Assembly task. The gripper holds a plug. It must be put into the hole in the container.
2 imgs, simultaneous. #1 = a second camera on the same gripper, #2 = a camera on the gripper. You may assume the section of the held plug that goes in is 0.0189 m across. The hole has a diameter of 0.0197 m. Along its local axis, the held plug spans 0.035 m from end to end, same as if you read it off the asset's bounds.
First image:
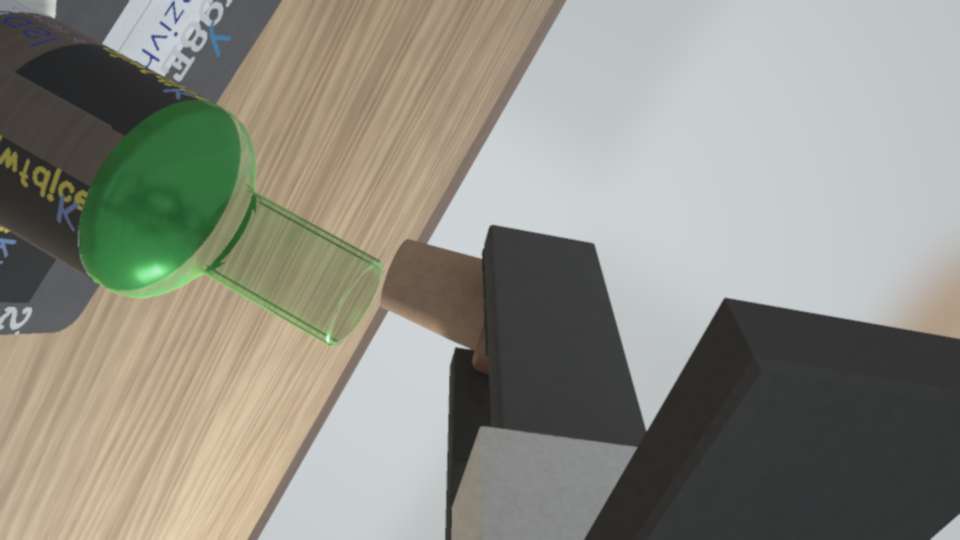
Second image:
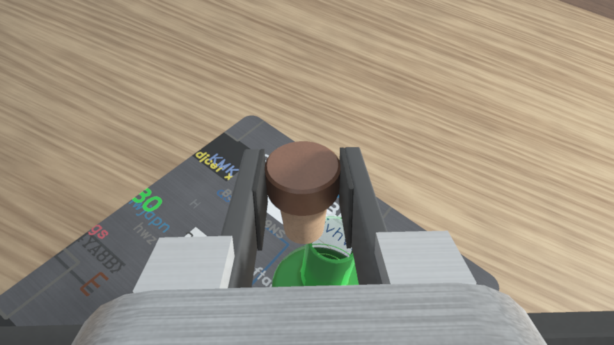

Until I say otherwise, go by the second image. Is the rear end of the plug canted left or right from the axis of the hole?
left

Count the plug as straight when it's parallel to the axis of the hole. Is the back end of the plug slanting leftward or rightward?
It slants leftward.

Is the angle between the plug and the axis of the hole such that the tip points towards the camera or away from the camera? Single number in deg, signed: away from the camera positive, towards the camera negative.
-6

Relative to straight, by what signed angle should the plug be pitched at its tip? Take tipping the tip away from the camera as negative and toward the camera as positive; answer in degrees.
-6°

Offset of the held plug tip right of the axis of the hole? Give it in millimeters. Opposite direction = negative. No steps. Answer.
-13.0

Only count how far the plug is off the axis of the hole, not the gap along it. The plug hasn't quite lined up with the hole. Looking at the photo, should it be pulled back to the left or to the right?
It should be pulled back to the right.

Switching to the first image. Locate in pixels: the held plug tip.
(395, 273)

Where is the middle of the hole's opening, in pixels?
(357, 304)

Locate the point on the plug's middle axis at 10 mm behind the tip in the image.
(438, 289)

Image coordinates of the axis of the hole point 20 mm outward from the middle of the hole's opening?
(432, 346)

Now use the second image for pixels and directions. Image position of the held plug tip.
(303, 227)

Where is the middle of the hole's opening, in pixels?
(334, 238)

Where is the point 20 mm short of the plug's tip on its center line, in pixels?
(303, 194)

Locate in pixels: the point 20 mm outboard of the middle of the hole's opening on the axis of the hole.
(341, 211)

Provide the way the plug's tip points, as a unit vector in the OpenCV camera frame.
[0.01, 0.72, 0.70]

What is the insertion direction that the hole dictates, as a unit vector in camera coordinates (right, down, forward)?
[-0.08, 0.63, 0.78]

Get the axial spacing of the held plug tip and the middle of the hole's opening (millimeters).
6.5

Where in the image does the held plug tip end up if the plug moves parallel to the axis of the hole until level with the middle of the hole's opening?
(302, 236)

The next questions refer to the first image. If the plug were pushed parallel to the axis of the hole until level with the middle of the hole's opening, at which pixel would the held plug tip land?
(370, 259)
